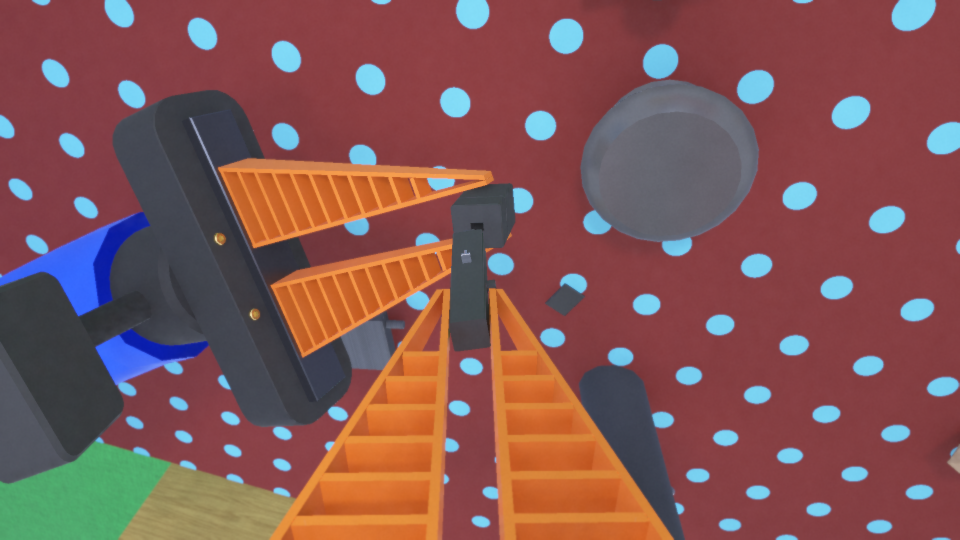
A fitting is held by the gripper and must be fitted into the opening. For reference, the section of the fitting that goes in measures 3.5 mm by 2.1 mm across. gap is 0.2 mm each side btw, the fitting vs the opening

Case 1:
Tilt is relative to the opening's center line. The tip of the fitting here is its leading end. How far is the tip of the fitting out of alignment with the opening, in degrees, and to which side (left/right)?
12 degrees, left

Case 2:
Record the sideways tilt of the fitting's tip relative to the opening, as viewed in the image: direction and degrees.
Left, 12°

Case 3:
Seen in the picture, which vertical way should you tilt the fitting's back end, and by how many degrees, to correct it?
Up, 8°

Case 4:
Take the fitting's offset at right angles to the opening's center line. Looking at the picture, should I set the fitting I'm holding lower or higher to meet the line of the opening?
lower

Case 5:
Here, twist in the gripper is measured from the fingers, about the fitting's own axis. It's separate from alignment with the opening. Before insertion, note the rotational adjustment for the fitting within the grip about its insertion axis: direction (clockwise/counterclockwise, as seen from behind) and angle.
Clockwise, 9°

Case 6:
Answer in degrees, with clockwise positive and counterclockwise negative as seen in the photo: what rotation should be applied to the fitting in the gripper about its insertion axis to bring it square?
+9°
